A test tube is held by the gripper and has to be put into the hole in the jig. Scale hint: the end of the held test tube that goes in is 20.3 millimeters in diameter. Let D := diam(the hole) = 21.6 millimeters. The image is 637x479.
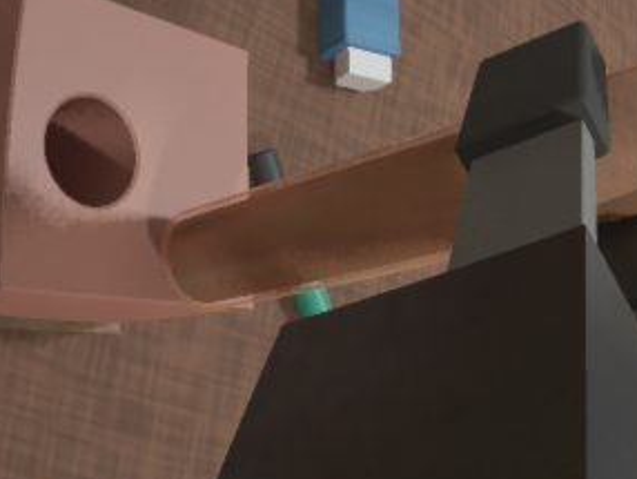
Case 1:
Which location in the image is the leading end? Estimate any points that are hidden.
(196, 261)

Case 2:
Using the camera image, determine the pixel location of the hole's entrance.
(93, 150)

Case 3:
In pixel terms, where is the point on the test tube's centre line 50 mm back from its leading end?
(394, 208)

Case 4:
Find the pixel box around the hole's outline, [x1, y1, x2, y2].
[45, 95, 137, 206]

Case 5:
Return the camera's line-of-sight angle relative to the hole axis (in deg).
33 deg

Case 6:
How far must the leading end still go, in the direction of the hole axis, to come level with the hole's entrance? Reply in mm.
7.0 mm

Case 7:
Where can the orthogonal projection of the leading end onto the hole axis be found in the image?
(111, 143)

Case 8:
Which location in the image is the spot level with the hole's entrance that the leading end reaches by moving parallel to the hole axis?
(176, 264)

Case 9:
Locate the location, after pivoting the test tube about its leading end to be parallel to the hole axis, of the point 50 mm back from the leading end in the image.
(385, 223)

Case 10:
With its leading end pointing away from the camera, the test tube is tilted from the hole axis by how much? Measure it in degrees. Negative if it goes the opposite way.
-4

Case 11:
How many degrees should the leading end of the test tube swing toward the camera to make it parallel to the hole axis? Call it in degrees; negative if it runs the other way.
-4

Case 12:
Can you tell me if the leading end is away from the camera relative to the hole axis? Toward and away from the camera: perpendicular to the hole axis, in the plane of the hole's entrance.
Yes

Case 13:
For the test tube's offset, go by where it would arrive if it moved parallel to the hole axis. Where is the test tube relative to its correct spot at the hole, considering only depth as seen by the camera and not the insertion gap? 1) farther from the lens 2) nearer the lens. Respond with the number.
1

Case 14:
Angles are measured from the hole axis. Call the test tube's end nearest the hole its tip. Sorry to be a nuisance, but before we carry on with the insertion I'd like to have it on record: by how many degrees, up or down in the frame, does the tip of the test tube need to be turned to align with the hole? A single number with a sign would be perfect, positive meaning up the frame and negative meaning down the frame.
+2°

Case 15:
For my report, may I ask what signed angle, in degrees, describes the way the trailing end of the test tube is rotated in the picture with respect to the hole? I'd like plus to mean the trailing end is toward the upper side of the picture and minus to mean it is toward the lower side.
+2°

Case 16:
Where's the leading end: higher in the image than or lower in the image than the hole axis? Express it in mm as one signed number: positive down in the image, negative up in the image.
+26.0
